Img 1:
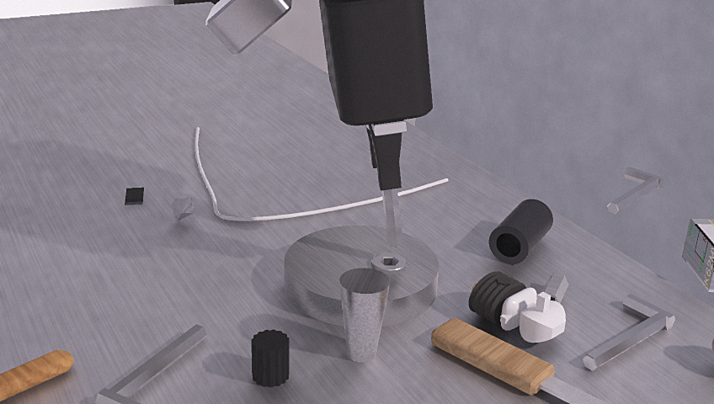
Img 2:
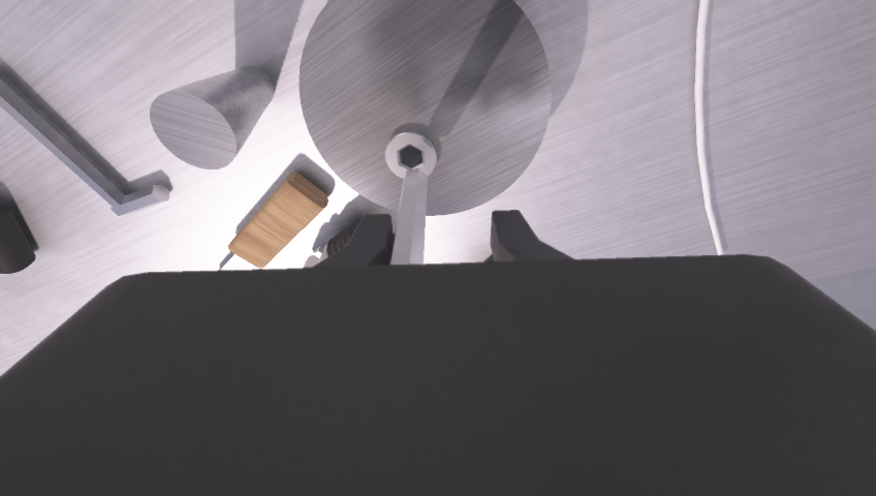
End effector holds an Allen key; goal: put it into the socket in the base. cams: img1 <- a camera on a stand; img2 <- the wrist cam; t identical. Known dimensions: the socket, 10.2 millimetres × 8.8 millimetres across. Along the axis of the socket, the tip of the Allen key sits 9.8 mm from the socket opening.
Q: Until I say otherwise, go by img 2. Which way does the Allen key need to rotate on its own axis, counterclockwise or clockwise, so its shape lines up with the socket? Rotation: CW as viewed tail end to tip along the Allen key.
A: Counterclockwise

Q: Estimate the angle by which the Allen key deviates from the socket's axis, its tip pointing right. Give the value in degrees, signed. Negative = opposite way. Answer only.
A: -1

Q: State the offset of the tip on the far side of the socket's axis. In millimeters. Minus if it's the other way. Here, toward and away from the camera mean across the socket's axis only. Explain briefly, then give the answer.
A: Img 2: tip at (415, 178), socket at (410, 157)
Img 1: tip at (395, 244), socket at (389, 260)
Let g be the gap along the axis, d the offset away from img 2's camera, and s the offset to the right in img 2
s ≈ 3.3 mm
In img 2 it looks 7.0 mm out along the axis: 0.48 g + 0.88 d - 0.02 s = 7.0
In img 1 it looks 10.0 mm out along the axis: 0.87 g - 0.05 d + 0.49 s = 10.0
Solving: g = 9.8 mm, d = 2.7 mm
Final answer: +2.7

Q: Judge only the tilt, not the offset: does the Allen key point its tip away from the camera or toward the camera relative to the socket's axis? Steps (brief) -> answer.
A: If it were straight, the Allen key would be seen about 31° from end-on
It's seen about 23° from end-on
Its tail end leans 31 - 23 = 8° toward the camera, so its tip points away from the camera
Final answer: Away
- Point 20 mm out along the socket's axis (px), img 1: (390, 230)
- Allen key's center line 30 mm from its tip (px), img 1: (390, 196)
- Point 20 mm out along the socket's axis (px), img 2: (404, 185)
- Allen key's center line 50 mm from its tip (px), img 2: (407, 251)
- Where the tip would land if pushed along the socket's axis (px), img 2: (417, 166)
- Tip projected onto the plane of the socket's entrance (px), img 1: (394, 258)
